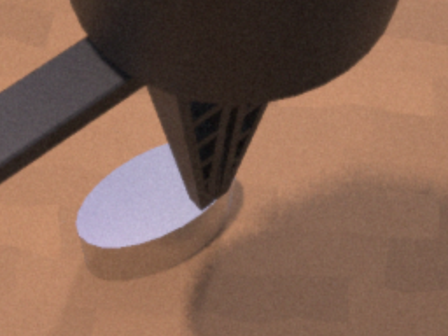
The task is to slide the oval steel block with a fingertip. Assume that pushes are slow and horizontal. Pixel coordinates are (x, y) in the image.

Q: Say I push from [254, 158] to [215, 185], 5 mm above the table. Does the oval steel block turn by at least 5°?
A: No.
